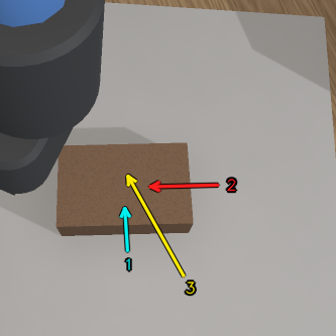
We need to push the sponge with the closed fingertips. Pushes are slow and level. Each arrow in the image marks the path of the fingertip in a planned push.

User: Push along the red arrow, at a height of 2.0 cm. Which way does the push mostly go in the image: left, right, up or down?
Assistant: left

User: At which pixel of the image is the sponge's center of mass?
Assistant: (124, 189)

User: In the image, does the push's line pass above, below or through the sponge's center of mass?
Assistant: Through it

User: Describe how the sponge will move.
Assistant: It slides along with almost no turn.
